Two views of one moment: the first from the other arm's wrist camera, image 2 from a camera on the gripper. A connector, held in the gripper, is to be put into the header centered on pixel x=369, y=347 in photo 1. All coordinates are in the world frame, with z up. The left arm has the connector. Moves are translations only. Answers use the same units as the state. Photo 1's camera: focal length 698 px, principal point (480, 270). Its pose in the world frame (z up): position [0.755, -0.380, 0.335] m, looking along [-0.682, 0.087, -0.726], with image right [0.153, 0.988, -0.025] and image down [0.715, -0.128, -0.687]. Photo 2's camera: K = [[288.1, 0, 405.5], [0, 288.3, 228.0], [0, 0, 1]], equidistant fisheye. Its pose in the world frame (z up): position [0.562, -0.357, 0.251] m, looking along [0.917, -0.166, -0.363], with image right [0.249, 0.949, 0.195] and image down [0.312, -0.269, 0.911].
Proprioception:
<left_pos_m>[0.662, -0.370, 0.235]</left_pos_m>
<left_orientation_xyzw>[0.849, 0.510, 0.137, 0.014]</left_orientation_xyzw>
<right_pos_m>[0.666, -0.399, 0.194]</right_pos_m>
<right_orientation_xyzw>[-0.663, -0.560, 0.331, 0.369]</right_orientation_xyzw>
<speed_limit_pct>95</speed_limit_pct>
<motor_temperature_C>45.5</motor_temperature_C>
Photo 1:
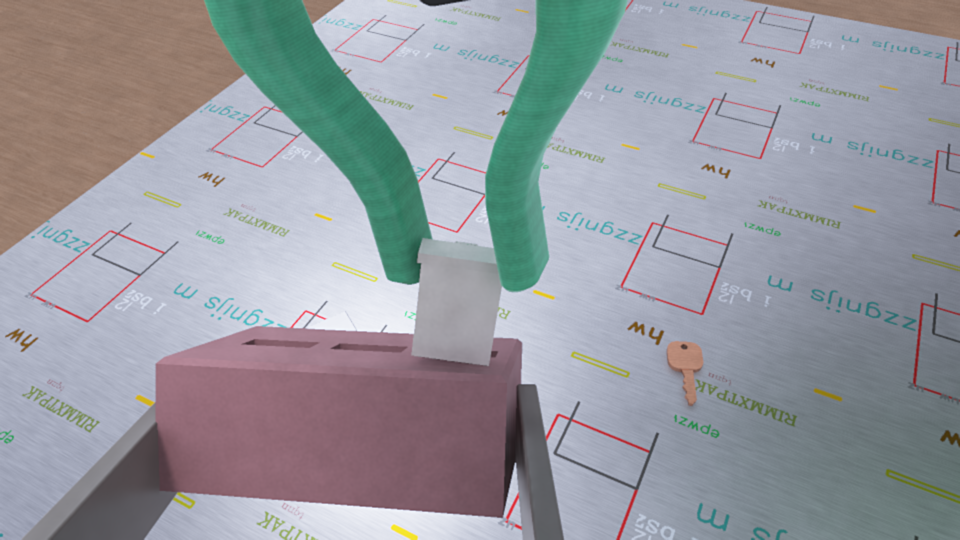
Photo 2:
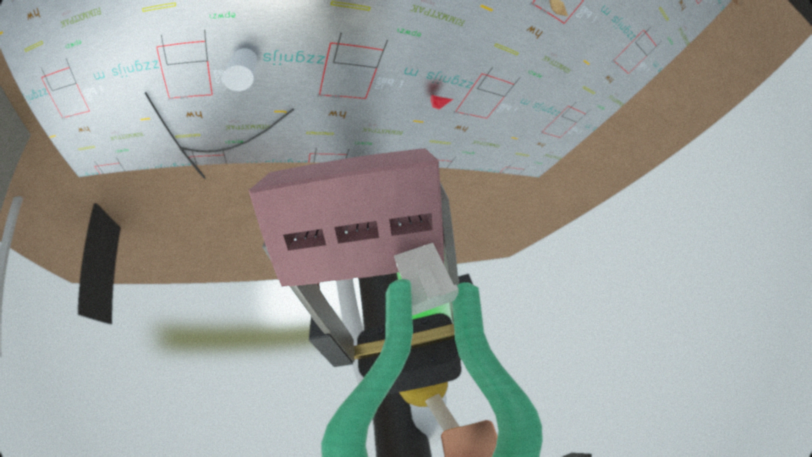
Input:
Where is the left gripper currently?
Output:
[0.662, -0.370, 0.235]
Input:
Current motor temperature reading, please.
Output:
45.5 C
